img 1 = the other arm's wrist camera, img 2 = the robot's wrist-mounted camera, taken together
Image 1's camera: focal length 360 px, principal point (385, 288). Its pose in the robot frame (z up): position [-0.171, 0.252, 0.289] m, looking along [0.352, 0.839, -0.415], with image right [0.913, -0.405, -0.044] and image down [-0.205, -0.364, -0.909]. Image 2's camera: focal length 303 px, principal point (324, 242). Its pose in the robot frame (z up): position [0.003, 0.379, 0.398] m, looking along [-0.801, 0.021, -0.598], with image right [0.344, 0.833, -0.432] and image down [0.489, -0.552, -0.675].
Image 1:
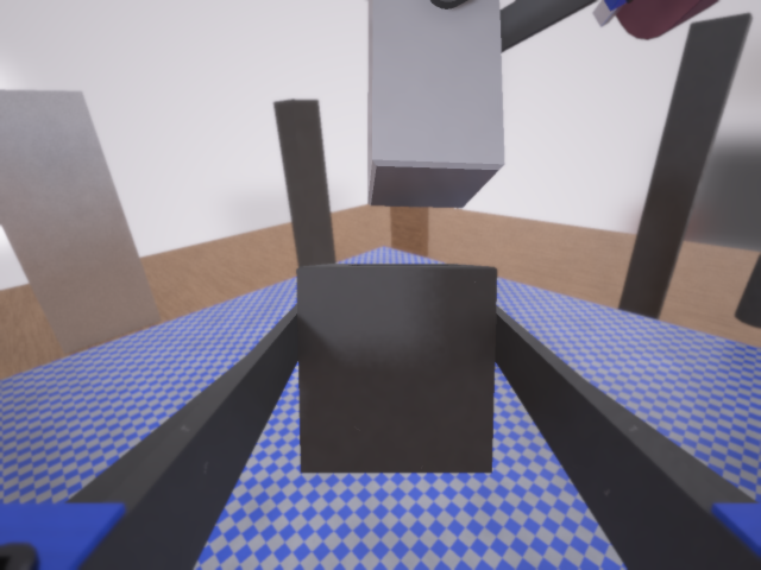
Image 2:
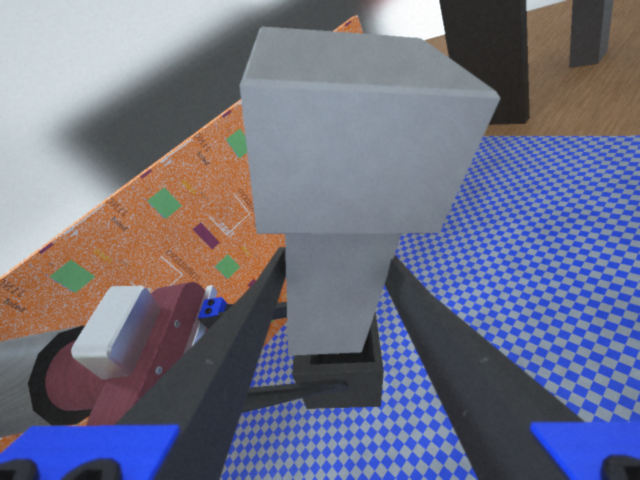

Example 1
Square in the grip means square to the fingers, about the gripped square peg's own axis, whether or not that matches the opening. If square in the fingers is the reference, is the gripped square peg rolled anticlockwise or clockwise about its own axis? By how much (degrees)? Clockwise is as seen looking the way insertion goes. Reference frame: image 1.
Anticlockwise, 4.4°

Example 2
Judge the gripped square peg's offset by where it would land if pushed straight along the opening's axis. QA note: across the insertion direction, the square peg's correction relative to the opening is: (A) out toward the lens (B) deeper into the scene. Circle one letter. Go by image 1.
B

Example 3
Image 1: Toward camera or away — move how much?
8.6 mm away from the camera.

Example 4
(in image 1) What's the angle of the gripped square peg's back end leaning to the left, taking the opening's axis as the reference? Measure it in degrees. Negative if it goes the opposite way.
0.9

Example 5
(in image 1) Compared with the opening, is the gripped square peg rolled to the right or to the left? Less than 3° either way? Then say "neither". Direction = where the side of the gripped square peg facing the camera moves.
Right

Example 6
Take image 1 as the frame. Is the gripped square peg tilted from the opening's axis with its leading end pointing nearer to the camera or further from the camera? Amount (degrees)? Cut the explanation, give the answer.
Nearer, 9.9°
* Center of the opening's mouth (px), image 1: (405, 264)
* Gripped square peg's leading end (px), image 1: (426, 190)
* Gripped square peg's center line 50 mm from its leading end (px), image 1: (424, 47)
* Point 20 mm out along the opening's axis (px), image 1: (405, 208)
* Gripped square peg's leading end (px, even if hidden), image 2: (322, 322)
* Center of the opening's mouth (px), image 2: (341, 333)
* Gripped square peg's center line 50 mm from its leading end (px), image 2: (329, 261)
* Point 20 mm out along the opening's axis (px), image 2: (339, 316)
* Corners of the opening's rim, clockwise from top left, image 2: (312, 309), (368, 306), (375, 361), (310, 364)
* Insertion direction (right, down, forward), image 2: [0.10, 0.71, 0.70]
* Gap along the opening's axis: 24.5 mm
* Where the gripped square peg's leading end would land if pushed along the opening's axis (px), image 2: (326, 343)
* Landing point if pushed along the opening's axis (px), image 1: (425, 265)
